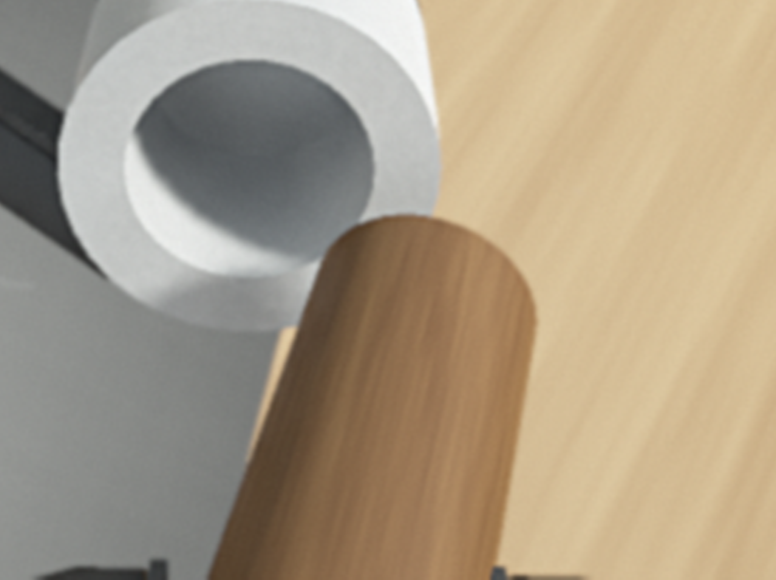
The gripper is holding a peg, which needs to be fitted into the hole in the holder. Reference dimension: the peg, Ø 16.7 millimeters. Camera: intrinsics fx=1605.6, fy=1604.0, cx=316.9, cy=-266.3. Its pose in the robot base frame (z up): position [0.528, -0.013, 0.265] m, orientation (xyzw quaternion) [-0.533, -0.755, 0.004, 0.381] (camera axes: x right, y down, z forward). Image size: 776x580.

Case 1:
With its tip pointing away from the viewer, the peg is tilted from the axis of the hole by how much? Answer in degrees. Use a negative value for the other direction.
-5
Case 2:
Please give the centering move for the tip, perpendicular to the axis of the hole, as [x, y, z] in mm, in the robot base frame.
[-2.4, -14.9, -3.1]
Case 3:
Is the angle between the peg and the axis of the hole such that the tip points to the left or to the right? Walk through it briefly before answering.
Tip at (429, 287)
20 mm back along its center line: (373, 501)
If it were straight, that would be at (453, 486)
The difference has a component of 80.0 px to the left
At about 15.77 px/mm, that's 80.0 / 15.77 = 5.1 mm
Its tail end leans asin(5.1 / 20) = 15° that way, so its tip points to the right
So: Right
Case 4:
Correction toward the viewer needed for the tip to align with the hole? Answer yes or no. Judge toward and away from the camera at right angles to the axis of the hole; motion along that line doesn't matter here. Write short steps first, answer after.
Tip at (429, 287), hole at (250, 170)
Gap along the axis ≈ 4.3 mm
Pushed straight in, it lands at (425, 253)
Its miss has a component of 88.7 px away from the viewer
Scale that way ≈ 11.26 px/mm
Offset = 88.7 / 11.26 = 7.9 mm
So: Yes
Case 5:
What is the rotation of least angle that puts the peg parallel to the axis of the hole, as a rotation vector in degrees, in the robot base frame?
[-8, -12, 6]
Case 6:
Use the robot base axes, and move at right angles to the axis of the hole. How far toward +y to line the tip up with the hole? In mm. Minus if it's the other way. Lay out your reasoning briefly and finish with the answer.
Move to the right ≈ -13.2 mm, along [-0.17, 0.79, 0.59]
Move away from the viewer ≈ -7.9 mm, along [0.59, 0.56, -0.59]
y: -13.2 × 0.79 + -7.9 × 0.56 = -14.9 mm
So: -14.9
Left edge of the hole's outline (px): (125, 175)
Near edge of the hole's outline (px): (244, 59)
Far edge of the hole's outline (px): (255, 277)
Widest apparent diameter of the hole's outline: 250 px
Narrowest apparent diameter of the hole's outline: 217 px
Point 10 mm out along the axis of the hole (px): (245, 250)
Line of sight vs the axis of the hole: 33°
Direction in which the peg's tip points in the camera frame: [0.24, -0.37, 0.90]
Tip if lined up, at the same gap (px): (248, 203)
